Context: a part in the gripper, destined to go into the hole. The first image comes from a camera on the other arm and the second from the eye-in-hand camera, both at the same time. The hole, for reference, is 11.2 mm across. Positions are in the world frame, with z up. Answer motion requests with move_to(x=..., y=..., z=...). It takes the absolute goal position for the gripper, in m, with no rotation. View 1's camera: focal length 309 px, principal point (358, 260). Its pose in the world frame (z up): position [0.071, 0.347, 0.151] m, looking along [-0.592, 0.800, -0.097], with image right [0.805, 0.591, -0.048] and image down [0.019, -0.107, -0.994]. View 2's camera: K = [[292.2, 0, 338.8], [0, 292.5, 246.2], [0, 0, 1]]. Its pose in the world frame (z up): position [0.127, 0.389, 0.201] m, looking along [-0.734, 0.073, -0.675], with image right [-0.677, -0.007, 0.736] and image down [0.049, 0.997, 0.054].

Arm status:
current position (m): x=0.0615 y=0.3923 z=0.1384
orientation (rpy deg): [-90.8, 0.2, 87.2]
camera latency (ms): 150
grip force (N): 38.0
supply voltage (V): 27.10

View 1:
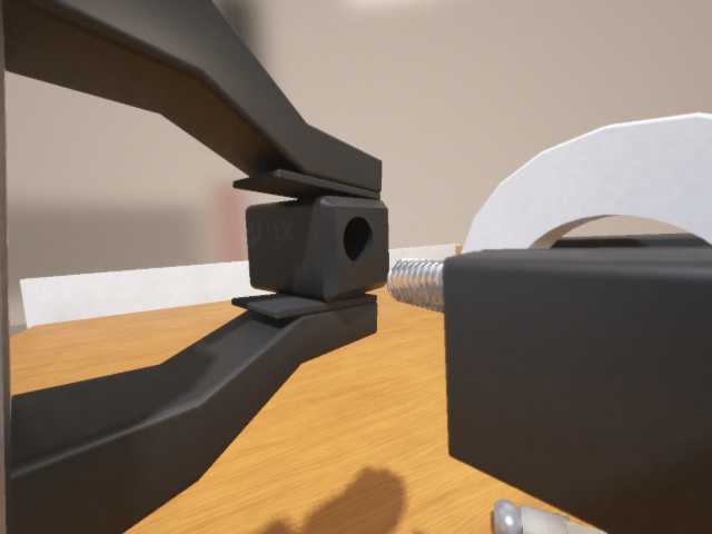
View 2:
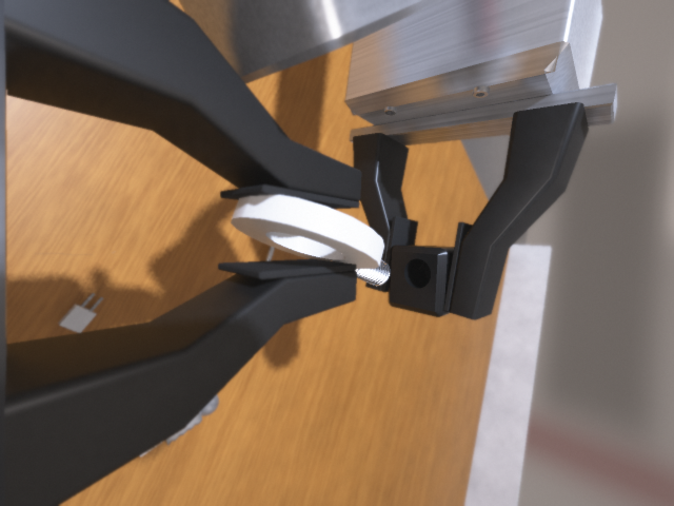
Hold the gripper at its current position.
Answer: move_to(x=0.0615, y=0.3923, z=0.1384)
